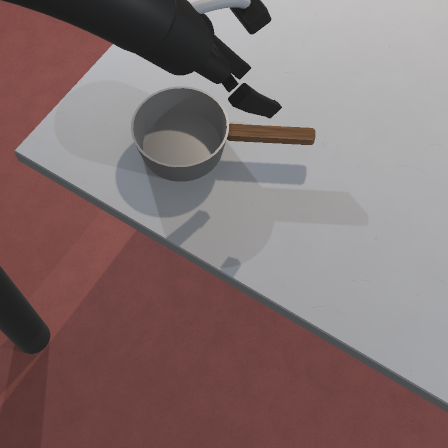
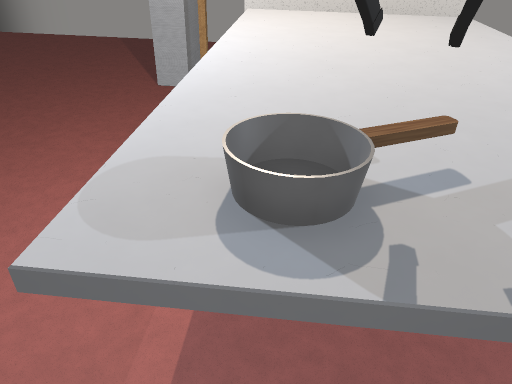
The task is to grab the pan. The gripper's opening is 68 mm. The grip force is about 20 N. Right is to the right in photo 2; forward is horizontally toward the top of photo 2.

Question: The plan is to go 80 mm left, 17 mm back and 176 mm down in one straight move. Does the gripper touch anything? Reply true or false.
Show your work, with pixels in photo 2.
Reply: Path of the gripper's tip: (414, 32) to (312, 197)
Height above the table: 151 mm to -25 mm
After 128 mm, a finger hits the pan at (373, 148).
Answer: true
